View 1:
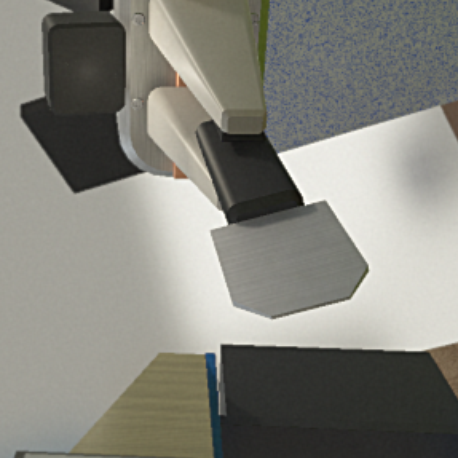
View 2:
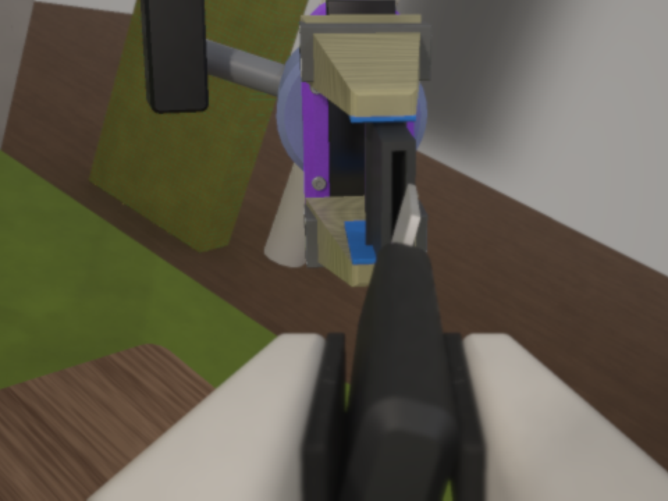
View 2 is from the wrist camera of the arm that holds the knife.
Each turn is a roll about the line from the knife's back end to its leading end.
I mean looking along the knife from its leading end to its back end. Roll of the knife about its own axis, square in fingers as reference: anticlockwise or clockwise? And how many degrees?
15° anticlockwise
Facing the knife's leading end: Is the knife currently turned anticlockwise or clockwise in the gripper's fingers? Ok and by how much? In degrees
15° anticlockwise
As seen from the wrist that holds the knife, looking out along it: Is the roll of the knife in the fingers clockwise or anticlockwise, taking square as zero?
Clockwise
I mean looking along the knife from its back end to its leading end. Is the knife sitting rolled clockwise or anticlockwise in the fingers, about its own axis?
Clockwise
